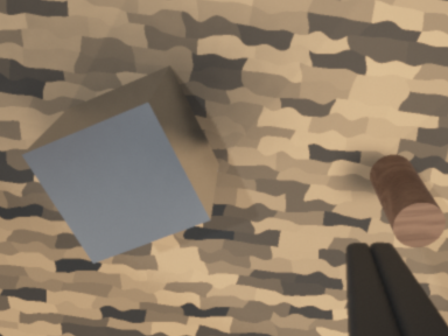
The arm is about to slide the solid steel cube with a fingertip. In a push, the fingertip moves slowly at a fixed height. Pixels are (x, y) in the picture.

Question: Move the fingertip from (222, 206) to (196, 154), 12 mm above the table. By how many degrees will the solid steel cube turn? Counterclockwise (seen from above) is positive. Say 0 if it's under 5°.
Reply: 16

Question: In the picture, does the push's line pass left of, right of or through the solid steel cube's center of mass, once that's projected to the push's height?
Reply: Right of it

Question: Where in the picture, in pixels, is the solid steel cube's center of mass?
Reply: (133, 160)

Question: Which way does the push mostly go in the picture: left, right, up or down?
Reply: up
